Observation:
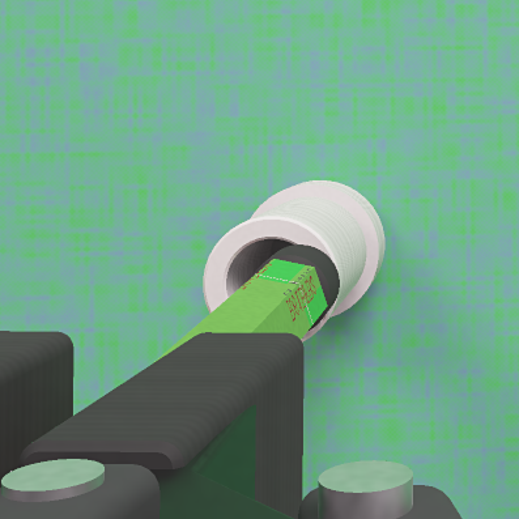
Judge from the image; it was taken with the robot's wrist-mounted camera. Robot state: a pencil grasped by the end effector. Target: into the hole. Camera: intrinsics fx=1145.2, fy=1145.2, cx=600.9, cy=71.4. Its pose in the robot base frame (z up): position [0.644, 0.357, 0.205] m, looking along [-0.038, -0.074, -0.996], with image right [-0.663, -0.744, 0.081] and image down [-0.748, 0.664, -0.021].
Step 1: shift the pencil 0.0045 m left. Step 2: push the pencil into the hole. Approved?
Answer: No. Tilt the pencil's rear end 3° right and 4° toward the top of the picture, pivoting on its leading end. Then make that move, and guide it straight in.
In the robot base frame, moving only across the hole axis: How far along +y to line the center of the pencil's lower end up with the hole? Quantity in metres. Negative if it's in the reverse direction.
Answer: 0.0037
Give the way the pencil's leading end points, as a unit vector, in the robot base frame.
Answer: [0.03, -0.08, -1.00]
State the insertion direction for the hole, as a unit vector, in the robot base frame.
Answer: [0.00, 0.00, -1.00]
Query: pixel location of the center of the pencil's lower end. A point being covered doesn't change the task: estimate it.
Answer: [302, 281]
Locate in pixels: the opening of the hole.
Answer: [270, 283]
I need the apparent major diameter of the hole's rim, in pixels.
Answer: 91 px
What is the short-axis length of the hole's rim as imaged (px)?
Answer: 88 px
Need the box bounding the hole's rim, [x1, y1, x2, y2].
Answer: [225, 239, 315, 328]
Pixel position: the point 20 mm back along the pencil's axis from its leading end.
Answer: [265, 320]
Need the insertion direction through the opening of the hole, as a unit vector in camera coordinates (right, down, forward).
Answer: [-0.08, 0.02, 1.00]
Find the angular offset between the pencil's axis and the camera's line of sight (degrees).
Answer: 18°
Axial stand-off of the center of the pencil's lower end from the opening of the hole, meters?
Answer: Can't tell exactly when looking along the axis: about 0.0000 to 0.0060 m. A look from the side would help.
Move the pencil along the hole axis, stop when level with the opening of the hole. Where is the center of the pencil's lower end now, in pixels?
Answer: [304, 279]
